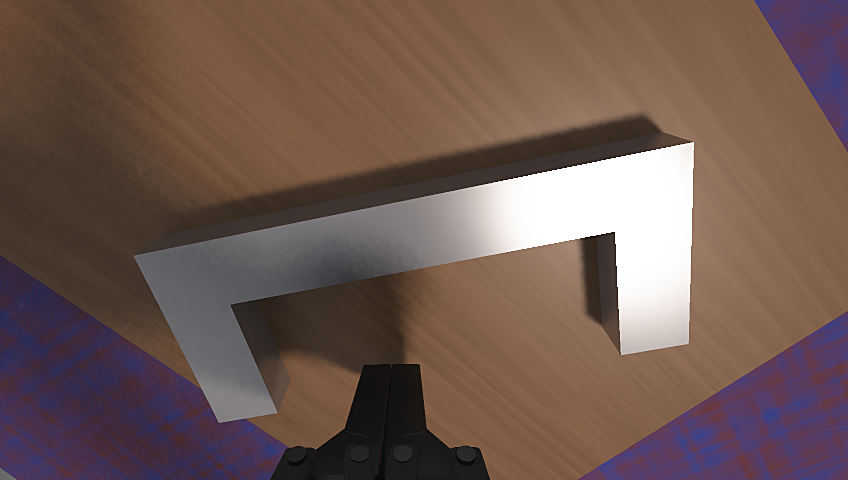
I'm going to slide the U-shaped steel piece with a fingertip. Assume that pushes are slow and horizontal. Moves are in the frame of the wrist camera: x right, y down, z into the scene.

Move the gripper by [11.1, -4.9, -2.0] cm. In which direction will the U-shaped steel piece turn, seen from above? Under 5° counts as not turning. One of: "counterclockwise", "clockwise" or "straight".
counterclockwise

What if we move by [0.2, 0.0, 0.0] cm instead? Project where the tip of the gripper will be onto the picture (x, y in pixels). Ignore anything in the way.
[400, 384]

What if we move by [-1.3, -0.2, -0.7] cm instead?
[349, 384]

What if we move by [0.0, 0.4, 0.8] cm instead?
[394, 388]

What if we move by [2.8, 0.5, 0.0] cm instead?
[479, 401]
